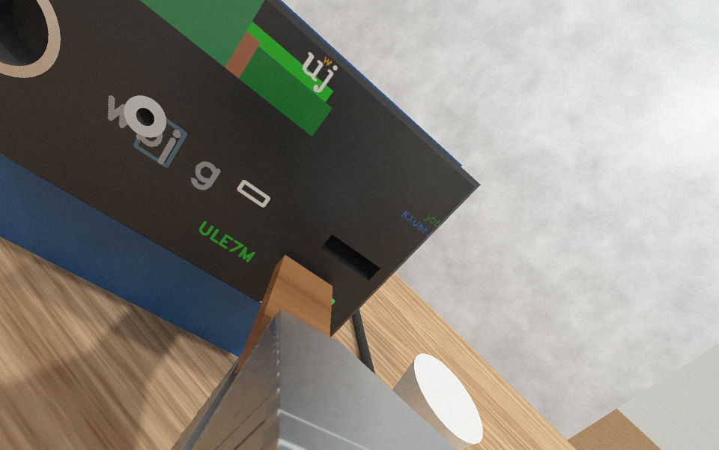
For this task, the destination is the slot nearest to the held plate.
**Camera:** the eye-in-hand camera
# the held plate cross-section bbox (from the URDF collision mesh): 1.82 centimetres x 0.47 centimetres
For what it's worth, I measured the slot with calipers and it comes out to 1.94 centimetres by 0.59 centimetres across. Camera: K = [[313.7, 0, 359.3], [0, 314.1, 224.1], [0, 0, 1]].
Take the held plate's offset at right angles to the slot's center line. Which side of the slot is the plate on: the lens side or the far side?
the far side
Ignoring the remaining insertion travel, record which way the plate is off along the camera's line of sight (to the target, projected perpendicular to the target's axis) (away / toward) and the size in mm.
Away, 6.4 mm
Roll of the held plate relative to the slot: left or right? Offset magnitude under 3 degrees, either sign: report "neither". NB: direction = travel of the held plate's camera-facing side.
neither
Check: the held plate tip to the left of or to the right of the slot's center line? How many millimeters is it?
13.8 mm left
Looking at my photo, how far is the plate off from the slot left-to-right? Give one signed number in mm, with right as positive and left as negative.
-13.8 mm
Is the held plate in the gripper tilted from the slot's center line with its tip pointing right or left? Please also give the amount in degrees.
0 degrees
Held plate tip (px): (305, 275)
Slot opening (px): (351, 258)
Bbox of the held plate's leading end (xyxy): [276, 254, 332, 295]
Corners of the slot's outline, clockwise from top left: (332, 234), (380, 268), (368, 280), (320, 247)
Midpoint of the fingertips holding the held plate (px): (293, 345)
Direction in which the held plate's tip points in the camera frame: [-0.04, -0.40, 0.91]
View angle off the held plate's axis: 34 degrees
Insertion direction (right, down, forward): [-0.04, -0.40, 0.91]
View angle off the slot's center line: 30 degrees
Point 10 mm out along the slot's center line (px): (351, 276)
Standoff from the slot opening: 2.0 mm
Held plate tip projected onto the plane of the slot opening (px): (305, 272)
